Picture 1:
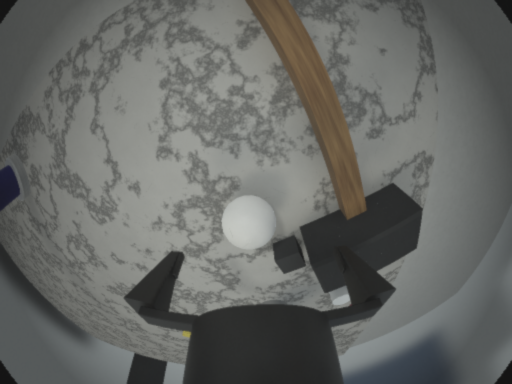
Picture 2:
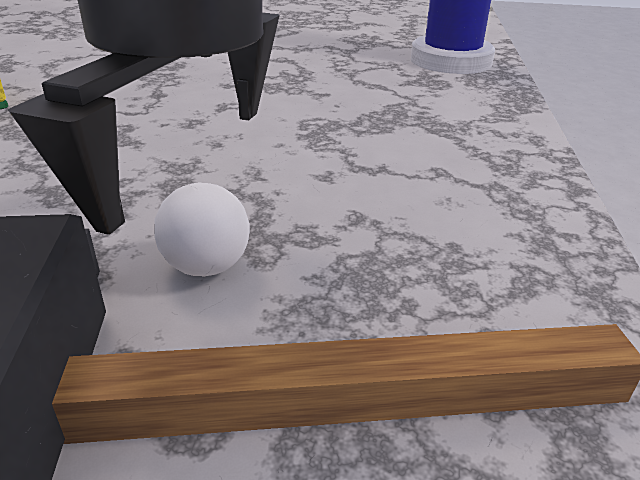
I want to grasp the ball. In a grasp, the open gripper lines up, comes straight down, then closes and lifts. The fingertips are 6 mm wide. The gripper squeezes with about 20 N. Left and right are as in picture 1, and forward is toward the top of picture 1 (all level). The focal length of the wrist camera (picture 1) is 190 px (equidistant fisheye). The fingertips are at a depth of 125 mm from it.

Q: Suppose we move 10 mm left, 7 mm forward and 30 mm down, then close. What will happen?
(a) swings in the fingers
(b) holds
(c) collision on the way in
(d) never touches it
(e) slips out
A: e
